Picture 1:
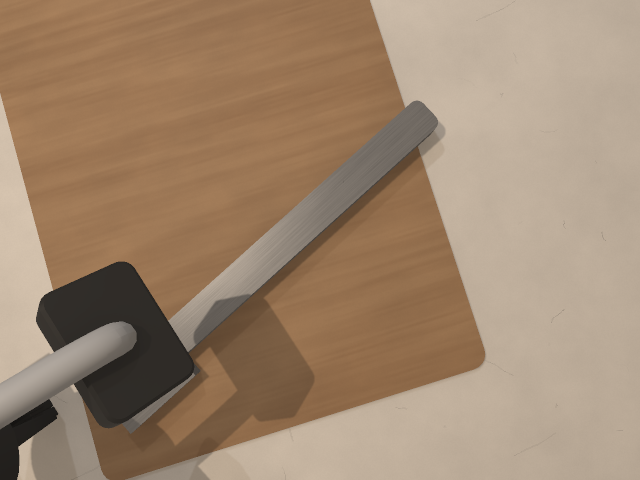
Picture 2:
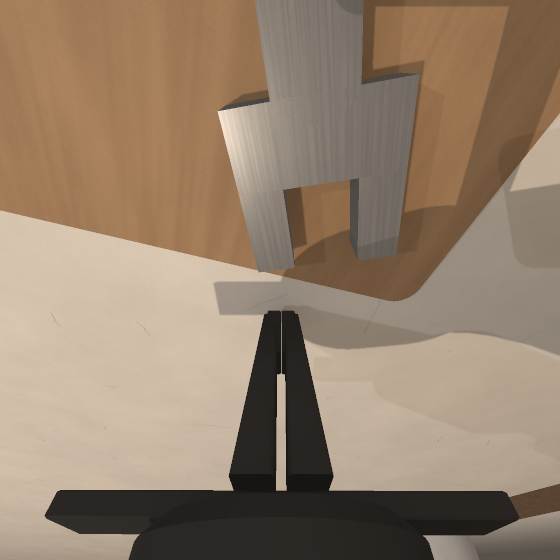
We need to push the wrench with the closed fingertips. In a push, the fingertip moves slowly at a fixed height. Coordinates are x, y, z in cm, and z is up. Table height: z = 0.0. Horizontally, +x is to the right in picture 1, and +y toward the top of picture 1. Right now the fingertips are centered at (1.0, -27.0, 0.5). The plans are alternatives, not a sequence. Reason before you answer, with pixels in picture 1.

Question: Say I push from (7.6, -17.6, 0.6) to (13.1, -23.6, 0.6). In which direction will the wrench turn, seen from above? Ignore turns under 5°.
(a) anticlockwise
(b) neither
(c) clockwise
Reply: Center of mass: (256, 267)
Path: (148, 266) to (230, 360)
Looking along the push, its line passes 5.2 cm right of the center of mass.
Pushing on the right turns it counterclockwise.
Answer: a

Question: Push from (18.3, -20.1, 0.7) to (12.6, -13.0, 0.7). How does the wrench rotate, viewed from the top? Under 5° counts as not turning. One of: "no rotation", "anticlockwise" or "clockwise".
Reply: Center of mass: (256, 267)
Path: (311, 305) to (224, 197)
Looking along the push, its line passes 1.2 cm right of the center of mass.
Pushing on the right turns it counterclockwise.
Answer: anticlockwise

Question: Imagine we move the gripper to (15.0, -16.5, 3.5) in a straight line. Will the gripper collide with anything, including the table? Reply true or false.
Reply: Path of the gripper's tip: (42, 413) to (255, 247)
Height above the table: 0.5 cm to 3.5 cm
After 3.0 cm, a finger hits the wrench at (79, 373).
Answer: true
